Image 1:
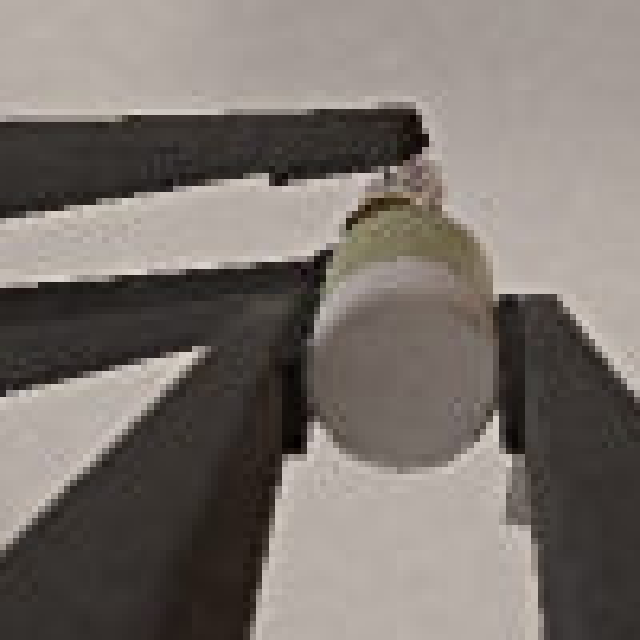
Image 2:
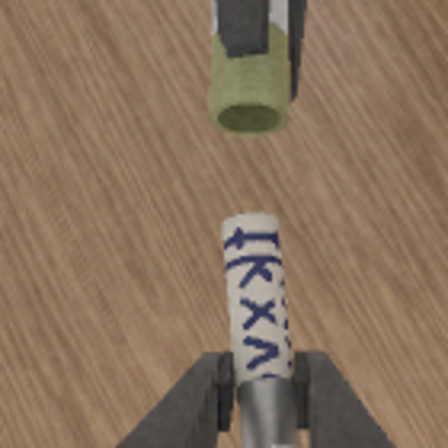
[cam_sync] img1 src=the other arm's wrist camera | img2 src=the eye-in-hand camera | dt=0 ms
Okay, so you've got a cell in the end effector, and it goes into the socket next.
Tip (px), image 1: (390, 239)
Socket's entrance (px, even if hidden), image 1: (409, 287)
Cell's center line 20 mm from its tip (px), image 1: (397, 214)
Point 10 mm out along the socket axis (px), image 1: (411, 261)
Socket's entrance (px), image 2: (249, 118)
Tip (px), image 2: (249, 221)
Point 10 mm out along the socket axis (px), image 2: (249, 163)
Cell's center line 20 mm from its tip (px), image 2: (259, 323)
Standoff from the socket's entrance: 23 mm
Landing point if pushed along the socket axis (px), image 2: (250, 112)
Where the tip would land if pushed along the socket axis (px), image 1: (383, 297)
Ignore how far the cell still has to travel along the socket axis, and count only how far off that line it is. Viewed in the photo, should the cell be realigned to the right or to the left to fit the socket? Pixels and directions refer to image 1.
Right
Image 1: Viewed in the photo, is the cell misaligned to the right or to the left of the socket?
Left
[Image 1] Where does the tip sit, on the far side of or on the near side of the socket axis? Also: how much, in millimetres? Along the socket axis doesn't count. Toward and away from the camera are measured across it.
1 mm to the far side
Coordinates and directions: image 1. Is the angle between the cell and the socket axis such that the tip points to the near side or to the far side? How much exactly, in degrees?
5° to the near side
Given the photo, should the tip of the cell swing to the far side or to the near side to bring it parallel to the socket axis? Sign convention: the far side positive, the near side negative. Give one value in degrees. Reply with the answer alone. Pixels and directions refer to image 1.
5
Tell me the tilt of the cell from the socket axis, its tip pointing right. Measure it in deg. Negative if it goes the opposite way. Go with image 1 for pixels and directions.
-1
